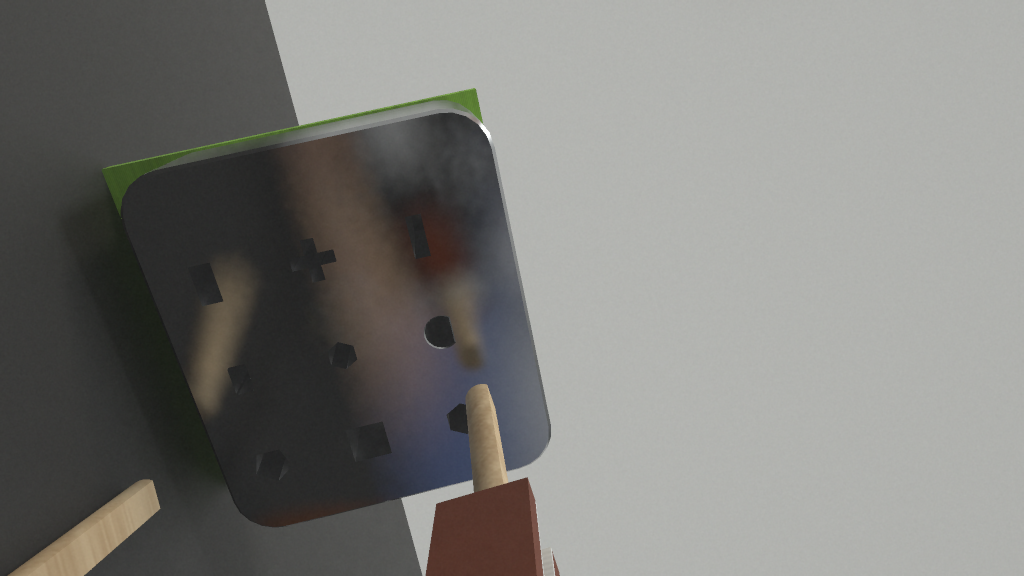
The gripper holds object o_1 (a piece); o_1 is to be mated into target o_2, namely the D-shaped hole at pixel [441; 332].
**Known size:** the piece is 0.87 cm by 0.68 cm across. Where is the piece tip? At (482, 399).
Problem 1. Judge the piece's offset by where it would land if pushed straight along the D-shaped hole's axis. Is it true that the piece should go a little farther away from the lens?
No
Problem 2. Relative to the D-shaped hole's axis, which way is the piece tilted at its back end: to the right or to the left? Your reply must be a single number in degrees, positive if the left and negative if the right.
2
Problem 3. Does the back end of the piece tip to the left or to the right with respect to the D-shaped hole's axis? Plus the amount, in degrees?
Left, 2°
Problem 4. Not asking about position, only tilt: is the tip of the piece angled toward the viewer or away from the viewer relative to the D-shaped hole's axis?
Away
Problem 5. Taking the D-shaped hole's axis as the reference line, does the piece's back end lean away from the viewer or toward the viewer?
Toward
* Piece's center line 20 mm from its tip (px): (487, 437)
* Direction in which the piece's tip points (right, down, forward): [-0.10, -0.30, 0.95]
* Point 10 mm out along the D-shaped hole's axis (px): (443, 346)
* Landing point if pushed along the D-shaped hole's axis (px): (477, 377)
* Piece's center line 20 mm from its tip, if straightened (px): (490, 439)
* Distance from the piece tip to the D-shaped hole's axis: 17 mm
